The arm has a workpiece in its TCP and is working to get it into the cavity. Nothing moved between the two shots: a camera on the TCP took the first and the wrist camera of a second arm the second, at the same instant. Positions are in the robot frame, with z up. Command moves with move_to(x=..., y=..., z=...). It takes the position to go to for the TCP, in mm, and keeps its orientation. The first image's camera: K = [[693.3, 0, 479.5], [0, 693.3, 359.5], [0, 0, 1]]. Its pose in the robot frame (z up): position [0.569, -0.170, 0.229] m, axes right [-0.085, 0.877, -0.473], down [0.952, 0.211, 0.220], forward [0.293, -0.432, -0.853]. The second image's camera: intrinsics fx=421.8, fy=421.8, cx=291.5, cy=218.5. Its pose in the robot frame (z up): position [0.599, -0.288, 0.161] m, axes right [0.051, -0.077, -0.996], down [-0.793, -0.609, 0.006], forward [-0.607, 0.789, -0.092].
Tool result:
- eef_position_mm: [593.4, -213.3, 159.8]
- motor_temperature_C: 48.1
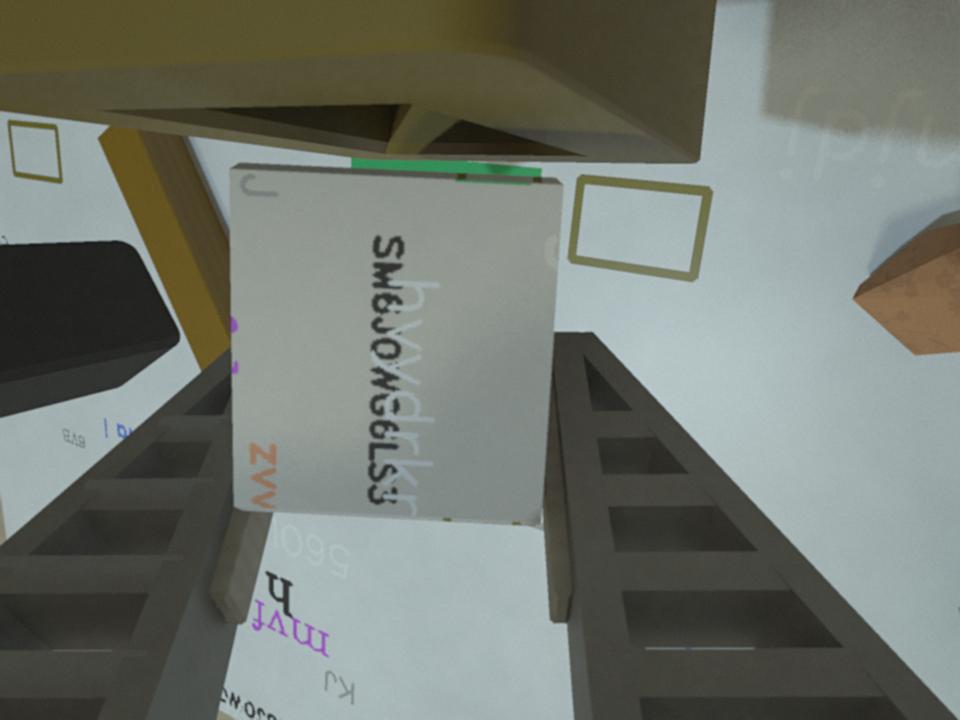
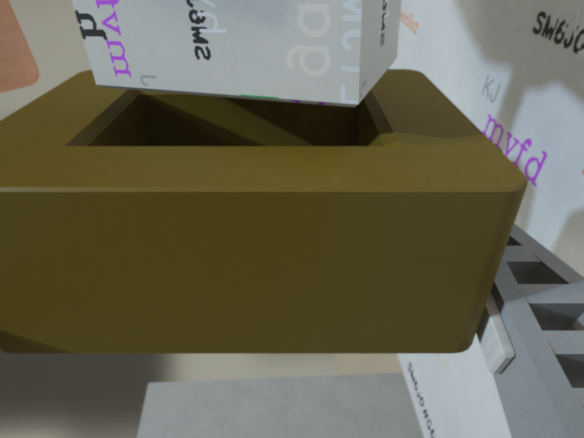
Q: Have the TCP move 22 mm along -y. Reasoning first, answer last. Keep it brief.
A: Now at [593.4, -213.3, 159.8]
Move by [0.0, -22.0, 0.0]
x: 593.4 + 0.0 = 593.4
y: -213.3 - 22.0 = -235.3
z: 159.8 + 0.0 = 159.8
=> move_to(x=593.4, y=-235.3, z=159.8)

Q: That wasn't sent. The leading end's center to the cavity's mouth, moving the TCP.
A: move_to(x=588.3, y=-216.7, z=161.5)
